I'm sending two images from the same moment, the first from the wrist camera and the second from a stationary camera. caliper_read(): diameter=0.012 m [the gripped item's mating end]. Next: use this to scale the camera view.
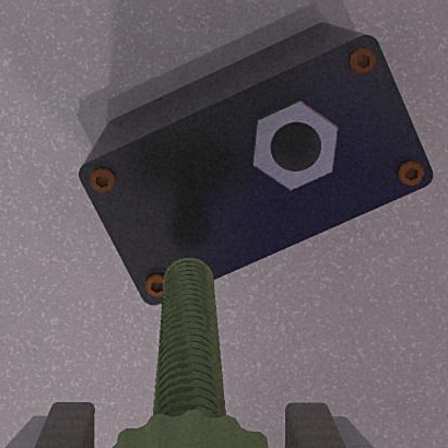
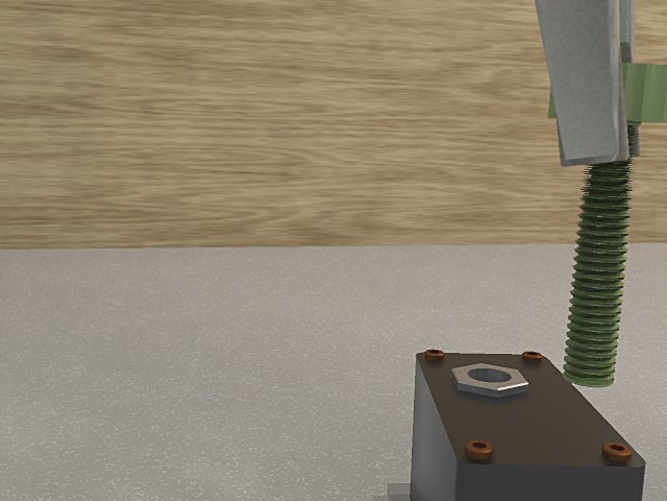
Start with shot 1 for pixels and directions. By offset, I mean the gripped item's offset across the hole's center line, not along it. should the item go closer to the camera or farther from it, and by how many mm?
closer to the camera, 22 mm
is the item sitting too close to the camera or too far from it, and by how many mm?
too far from the camera, 22 mm
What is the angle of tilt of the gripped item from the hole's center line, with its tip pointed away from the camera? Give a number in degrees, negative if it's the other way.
-1
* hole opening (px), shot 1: (295, 146)
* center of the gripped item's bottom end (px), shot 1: (188, 279)
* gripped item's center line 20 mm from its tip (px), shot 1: (189, 329)
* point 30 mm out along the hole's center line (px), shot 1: (322, 188)
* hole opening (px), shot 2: (489, 375)
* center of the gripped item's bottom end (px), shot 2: (587, 379)
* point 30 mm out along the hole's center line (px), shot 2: (495, 271)
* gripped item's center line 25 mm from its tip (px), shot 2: (598, 275)
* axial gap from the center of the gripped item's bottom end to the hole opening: 12 mm
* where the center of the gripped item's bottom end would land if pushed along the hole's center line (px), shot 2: (583, 426)
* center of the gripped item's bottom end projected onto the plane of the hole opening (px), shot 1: (189, 257)
